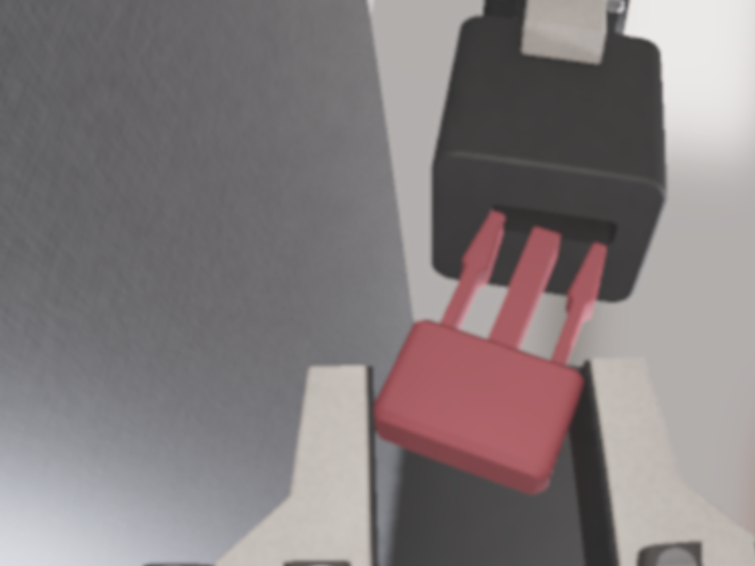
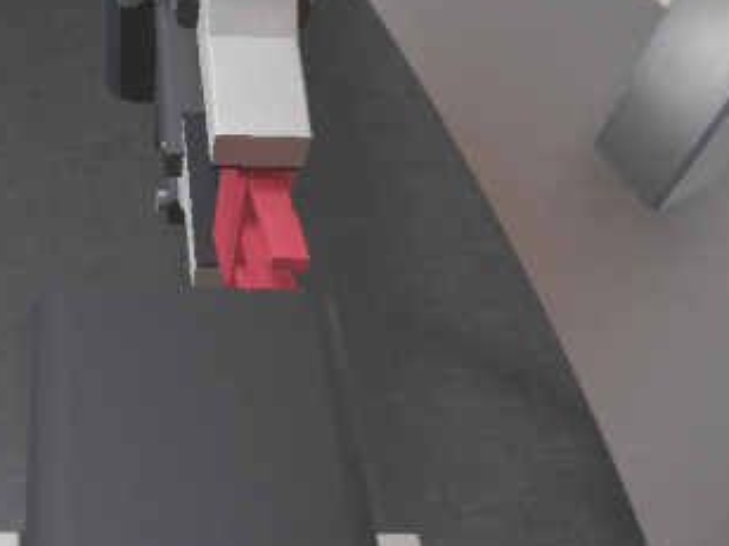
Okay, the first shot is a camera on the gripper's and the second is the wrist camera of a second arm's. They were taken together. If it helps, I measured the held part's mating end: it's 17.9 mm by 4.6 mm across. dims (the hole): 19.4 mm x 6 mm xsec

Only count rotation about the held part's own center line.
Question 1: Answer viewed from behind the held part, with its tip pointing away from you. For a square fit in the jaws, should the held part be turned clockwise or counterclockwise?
Clockwise
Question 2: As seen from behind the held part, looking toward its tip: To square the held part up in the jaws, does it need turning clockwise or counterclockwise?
Clockwise
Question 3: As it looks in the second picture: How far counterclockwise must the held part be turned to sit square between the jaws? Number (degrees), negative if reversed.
+4
